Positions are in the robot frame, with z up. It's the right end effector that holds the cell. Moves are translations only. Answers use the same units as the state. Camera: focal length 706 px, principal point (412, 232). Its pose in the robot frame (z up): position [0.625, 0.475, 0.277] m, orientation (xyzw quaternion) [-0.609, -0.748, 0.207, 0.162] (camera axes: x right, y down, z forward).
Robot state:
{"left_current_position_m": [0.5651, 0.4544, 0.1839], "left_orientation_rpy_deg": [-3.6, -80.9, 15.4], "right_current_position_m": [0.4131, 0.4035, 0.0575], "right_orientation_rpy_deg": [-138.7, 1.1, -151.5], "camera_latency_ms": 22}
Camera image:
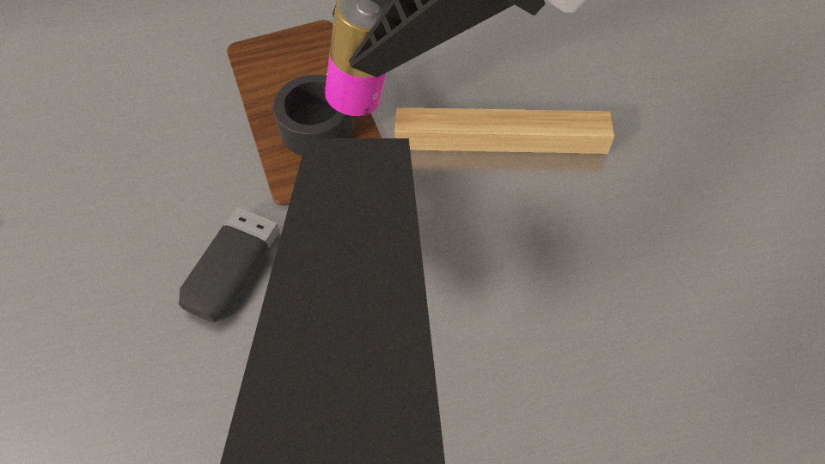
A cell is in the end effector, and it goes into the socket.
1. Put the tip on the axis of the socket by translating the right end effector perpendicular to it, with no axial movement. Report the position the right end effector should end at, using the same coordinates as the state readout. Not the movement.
[0.4167, 0.3841, 0.0575]
